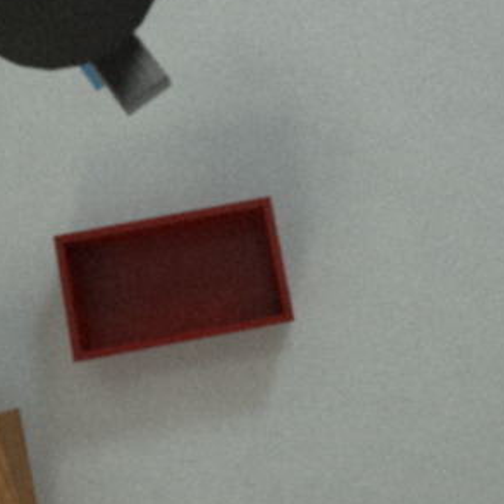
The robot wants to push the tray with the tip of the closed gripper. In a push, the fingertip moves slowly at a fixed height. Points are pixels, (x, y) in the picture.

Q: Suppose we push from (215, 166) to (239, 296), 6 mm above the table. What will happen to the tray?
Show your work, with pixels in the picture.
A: In the picture, it goes mostly down.
The center of mass is at (176, 281).
The push's line passes right of the center of mass.
Pushing down, right of the center of mass, turns it clockwise.
Answer: It slides, and turns clockwise by about 40° (seen from above).
